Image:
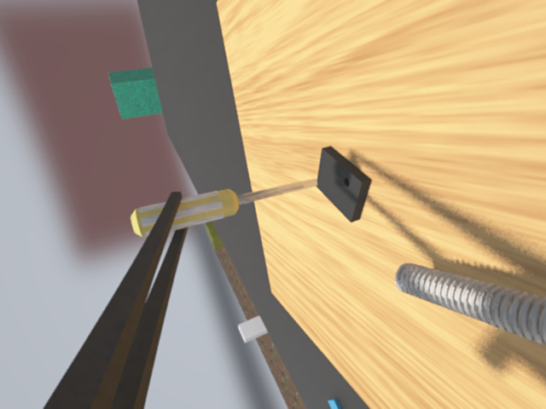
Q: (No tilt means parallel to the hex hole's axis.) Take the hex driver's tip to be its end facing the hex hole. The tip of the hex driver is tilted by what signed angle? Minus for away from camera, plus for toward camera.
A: +3°
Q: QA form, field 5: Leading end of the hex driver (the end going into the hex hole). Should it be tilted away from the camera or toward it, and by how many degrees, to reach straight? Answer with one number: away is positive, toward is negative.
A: 3°
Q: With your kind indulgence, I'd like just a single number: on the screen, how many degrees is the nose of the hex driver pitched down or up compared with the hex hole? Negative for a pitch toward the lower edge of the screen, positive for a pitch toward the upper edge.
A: -3°
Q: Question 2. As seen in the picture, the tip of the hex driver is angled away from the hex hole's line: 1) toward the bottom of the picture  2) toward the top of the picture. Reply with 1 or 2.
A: 1
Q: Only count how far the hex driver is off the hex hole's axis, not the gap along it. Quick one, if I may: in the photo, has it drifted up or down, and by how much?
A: Up, 5.7 mm
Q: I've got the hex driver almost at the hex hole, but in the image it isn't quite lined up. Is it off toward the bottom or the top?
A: top
